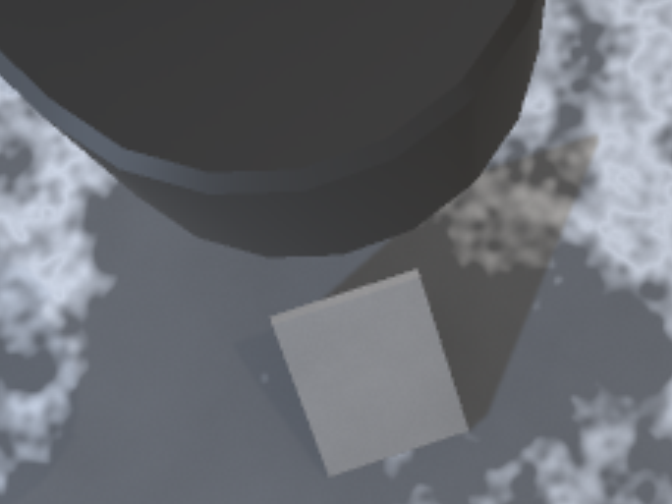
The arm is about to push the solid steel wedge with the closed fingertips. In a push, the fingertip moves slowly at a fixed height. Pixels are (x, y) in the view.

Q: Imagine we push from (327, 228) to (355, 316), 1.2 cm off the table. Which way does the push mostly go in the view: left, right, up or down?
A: down

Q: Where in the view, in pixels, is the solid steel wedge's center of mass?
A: (367, 356)

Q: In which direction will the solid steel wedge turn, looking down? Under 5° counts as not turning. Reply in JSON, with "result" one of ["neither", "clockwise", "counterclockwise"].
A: {"result": "neither"}
